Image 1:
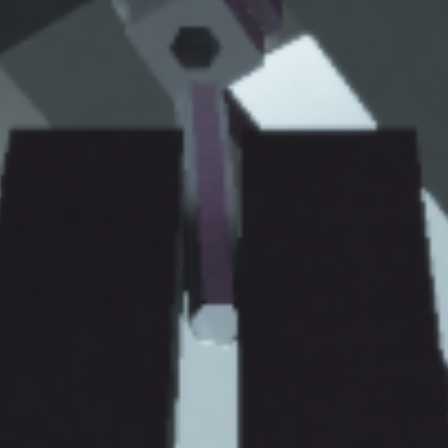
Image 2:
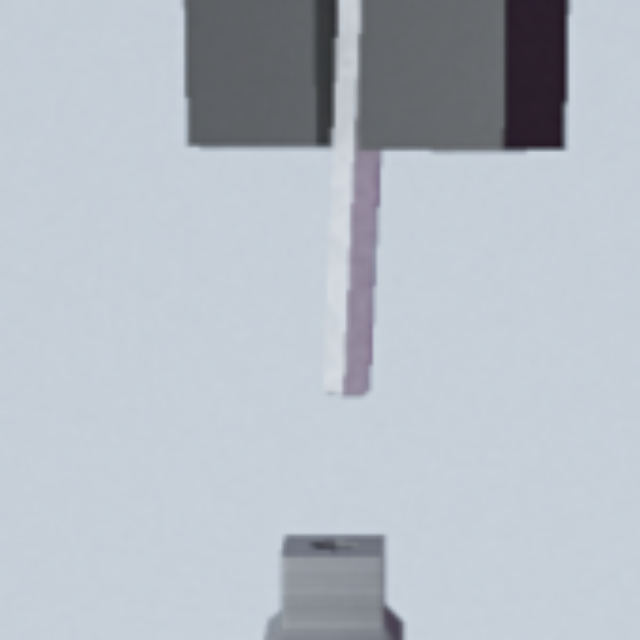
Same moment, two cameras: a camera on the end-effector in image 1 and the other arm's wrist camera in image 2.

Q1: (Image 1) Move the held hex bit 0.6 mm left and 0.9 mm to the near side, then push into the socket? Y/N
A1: No. That move goes the wrong way. Swing the held hex bit's rear end 3° left, pivoting on its tip. Twist it 9° counterclockwise, as seen from its rear end. Shift the held hex bit 0.6 mm left and 0.9 mm to the far side. Then push it straight in.
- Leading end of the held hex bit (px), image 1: [200, 101]
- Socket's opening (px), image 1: [195, 47]
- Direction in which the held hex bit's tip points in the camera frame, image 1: [-0.04, -0.44, 0.90]
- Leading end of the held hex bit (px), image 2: [346, 393]
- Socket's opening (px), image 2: [334, 545]
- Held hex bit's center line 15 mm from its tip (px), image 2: [355, 199]
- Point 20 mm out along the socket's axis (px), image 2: [333, 293]
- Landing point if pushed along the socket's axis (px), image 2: [347, 544]
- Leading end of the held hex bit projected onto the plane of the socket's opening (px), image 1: [203, 38]
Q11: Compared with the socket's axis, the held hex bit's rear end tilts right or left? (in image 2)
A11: Right
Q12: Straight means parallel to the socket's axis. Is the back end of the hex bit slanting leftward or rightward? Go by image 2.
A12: It slants rightward.
